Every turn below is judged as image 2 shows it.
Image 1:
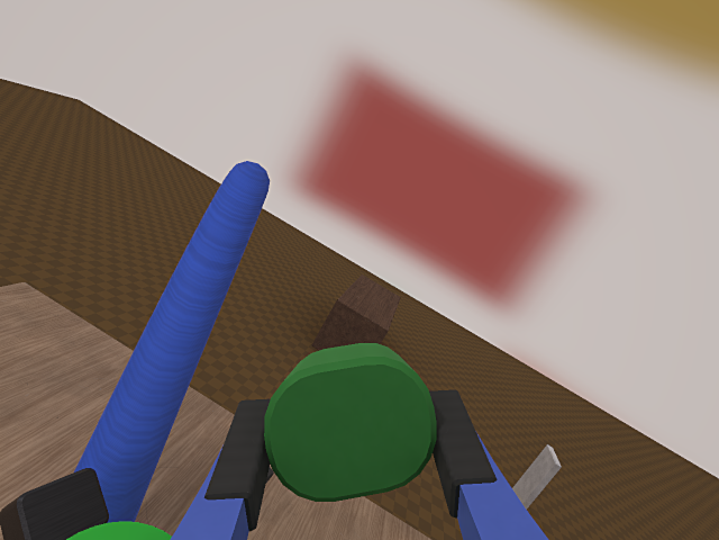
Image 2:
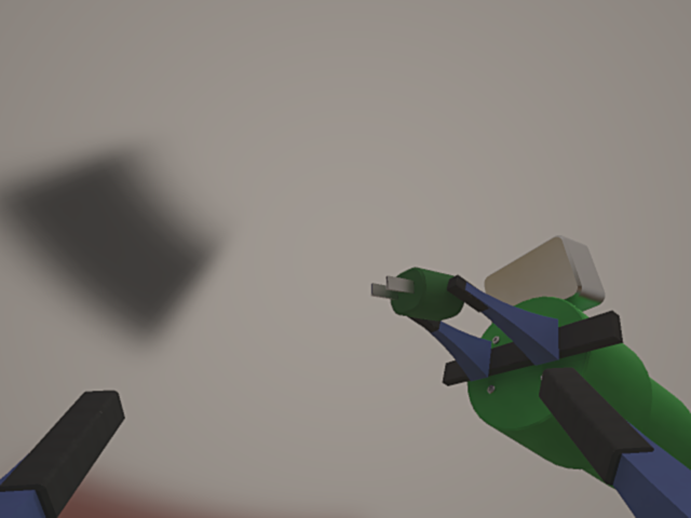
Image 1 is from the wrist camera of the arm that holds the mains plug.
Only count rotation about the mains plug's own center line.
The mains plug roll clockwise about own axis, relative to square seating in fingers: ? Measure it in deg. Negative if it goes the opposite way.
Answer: 7

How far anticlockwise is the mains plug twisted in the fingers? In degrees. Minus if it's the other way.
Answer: -7

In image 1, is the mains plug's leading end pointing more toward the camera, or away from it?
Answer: away

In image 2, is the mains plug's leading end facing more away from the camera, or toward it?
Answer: toward
